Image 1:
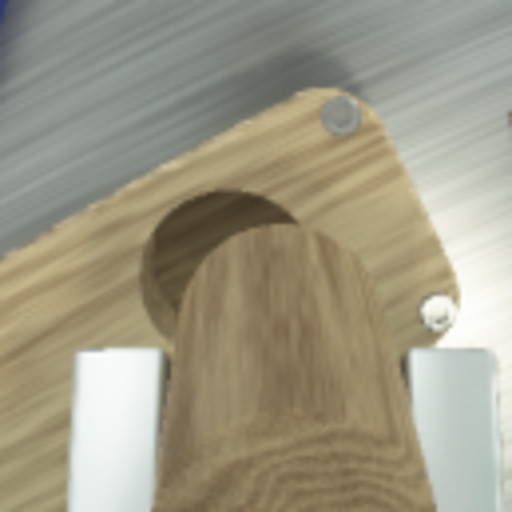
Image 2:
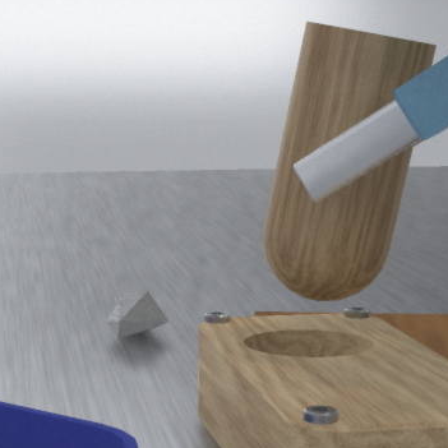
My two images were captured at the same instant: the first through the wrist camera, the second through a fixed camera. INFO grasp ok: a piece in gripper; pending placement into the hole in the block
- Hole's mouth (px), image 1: [229, 280]
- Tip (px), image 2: [313, 297]
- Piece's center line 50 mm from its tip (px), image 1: [290, 470]
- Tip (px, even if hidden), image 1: [279, 287]
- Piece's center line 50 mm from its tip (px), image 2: [359, 84]
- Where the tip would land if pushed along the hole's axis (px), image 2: [312, 335]
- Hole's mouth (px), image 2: [308, 342]
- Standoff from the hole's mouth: 8.9 mm
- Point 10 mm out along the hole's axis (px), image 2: [309, 299]

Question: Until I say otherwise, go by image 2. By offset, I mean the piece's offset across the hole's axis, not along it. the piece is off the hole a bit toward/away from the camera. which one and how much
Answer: away, 8.3 mm

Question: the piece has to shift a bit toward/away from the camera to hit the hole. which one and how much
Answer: toward, 8.3 mm
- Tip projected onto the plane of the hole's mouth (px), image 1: [279, 275]

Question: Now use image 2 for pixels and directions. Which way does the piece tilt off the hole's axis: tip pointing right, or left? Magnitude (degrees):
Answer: Left, 10.9 degrees

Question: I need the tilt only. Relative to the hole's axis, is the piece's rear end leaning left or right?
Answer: Right

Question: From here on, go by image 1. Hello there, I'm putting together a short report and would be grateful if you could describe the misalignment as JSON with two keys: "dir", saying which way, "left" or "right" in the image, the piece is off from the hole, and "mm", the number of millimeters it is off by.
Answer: {"dir": "right", "mm": 8.3}

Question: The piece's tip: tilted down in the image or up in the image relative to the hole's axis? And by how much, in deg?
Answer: Up, 10.7 degrees

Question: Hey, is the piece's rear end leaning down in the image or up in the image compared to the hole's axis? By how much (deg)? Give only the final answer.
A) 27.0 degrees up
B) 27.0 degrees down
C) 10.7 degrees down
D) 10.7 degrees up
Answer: C
